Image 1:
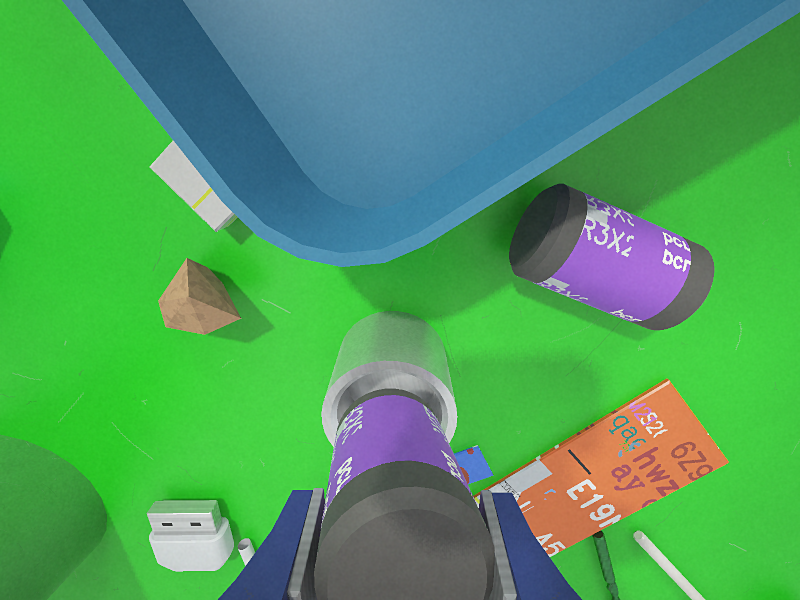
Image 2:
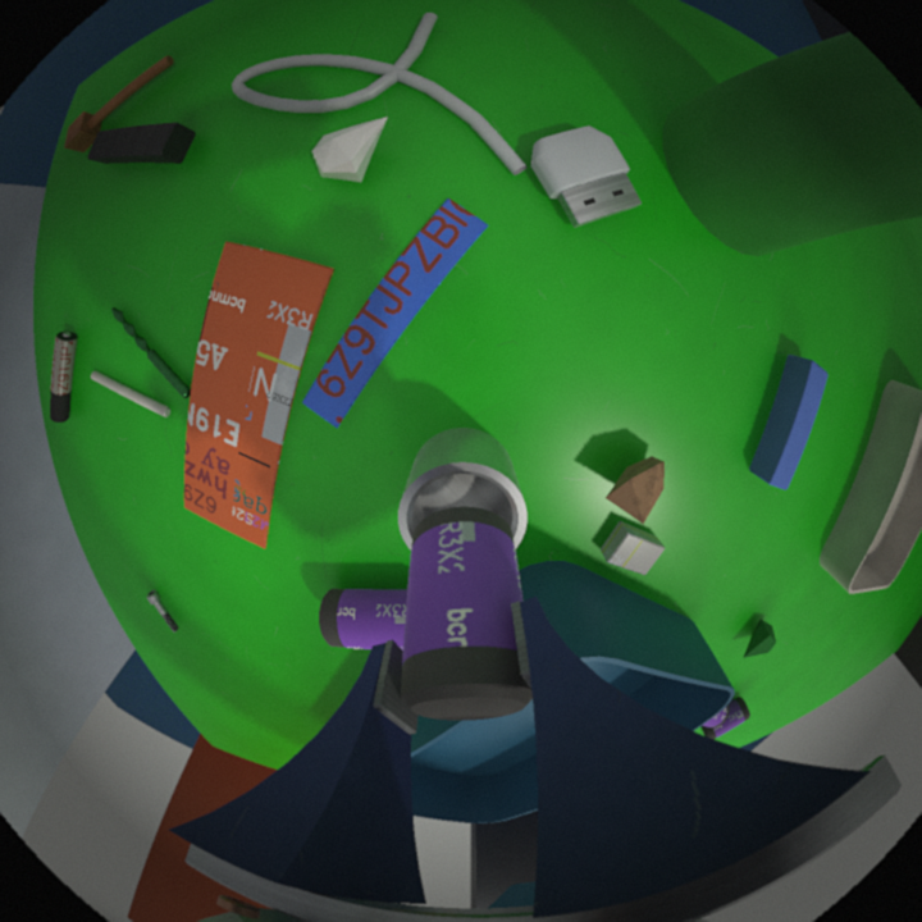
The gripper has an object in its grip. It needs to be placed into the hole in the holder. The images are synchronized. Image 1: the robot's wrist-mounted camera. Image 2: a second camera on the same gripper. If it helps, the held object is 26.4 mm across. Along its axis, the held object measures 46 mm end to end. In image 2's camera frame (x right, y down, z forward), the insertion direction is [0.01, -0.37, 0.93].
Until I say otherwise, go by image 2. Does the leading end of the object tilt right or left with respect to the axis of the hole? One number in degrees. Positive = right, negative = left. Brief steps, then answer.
Leading end at (462, 535)
30 mm back along its center line: (465, 639)
If it were straight, that would be at (461, 617)
The difference has a component of 4.6 px right
At about 4.84 px/mm, that's 4.6 / 4.84 = 1.0 mm
Its back end leans asin(1.0 / 30) = 2° that way, so its leading end points left
=> -2
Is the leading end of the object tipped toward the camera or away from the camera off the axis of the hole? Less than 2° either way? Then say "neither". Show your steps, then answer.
If it were straight, the object would be seen about 34° from end-on
It's seen about 50° from end-on
Its back end leans 50 - 34 = 16° away from the camera, so its leading end points toward the camera
=> Toward
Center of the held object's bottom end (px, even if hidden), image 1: (388, 436)
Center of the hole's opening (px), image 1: (389, 419)
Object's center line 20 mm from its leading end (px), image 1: (394, 479)
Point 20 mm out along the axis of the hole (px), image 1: (386, 478)
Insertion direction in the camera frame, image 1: [0.01, -0.37, 0.93]
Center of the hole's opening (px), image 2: (462, 522)
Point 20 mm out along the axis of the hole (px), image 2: (462, 566)
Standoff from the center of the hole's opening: 6.6 mm
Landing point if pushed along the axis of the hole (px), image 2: (462, 523)
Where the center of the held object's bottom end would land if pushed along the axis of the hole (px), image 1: (389, 419)
